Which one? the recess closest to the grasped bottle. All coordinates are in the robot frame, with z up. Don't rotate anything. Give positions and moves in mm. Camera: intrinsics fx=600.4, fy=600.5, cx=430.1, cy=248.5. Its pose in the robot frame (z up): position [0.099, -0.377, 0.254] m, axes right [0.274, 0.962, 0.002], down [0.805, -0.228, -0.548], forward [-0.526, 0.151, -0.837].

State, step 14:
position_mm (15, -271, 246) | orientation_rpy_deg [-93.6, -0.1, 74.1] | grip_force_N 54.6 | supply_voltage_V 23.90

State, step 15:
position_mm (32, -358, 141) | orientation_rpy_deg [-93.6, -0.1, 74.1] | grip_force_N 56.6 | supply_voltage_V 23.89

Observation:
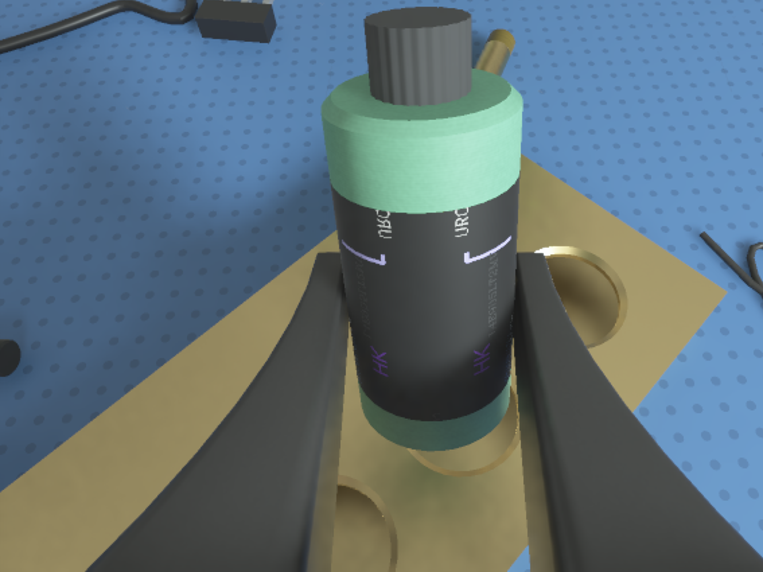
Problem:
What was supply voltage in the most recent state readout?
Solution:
23.89 V
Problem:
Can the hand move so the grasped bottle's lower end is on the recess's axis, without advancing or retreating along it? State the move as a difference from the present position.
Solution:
(-8, 11, 0)
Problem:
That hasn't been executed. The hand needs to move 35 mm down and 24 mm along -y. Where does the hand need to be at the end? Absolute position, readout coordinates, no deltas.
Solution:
(32, -382, 106)
